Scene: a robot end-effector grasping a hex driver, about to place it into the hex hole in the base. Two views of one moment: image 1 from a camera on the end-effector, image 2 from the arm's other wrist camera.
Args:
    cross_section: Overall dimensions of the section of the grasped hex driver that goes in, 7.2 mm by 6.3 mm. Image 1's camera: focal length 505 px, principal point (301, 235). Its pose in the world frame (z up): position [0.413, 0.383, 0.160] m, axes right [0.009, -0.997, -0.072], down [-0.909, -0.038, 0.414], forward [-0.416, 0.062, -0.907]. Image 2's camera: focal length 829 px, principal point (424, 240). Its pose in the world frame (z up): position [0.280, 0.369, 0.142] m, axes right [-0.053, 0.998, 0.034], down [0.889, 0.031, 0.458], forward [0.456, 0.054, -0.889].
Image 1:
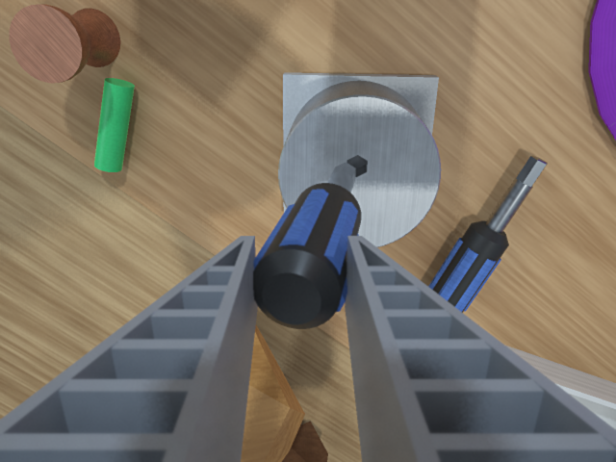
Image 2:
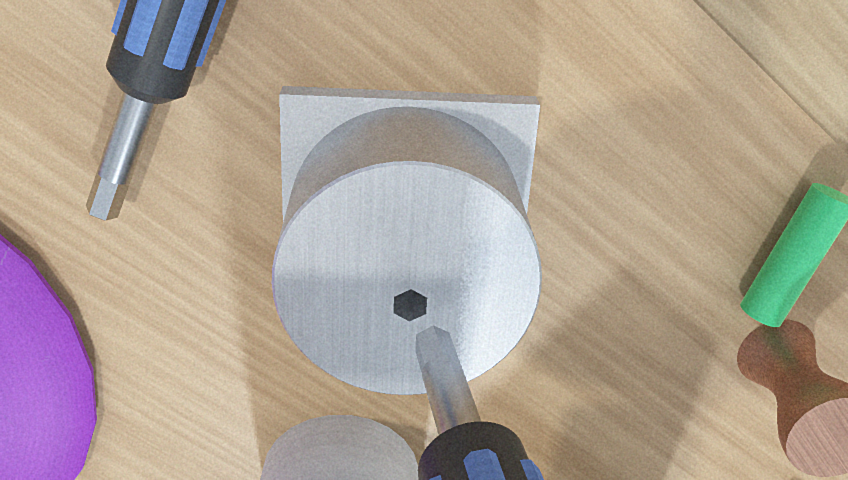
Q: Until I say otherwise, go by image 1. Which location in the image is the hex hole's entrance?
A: (357, 166)
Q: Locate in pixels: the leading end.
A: (345, 173)
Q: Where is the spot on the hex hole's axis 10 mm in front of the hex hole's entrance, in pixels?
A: (358, 175)
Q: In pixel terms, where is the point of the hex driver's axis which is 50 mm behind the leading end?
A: (315, 243)
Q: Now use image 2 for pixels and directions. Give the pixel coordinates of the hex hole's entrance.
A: (410, 305)
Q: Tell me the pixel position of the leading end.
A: (431, 340)
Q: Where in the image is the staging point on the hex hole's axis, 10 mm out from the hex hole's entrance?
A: (411, 333)
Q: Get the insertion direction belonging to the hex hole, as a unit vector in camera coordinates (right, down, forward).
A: [-0.03, -0.46, 0.89]
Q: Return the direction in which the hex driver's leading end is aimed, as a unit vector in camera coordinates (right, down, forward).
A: [-0.17, -0.45, 0.88]
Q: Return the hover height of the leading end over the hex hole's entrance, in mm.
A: 11 mm
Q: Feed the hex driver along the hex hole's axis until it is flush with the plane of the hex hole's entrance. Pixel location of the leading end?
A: (429, 310)
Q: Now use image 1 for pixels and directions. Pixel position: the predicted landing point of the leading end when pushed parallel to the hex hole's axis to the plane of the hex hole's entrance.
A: (345, 163)
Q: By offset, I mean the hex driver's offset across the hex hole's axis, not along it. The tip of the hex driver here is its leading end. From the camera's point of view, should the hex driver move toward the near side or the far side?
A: Toward the far side.
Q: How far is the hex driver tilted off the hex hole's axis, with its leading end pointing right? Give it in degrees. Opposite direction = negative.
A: 8
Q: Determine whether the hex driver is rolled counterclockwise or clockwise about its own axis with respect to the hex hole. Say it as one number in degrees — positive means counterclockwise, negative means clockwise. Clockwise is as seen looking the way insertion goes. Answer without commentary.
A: 1
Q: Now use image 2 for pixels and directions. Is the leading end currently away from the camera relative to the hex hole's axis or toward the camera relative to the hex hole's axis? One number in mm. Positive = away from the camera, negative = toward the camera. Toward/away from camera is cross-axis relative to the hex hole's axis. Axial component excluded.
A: 1
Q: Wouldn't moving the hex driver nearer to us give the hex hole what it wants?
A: Yes
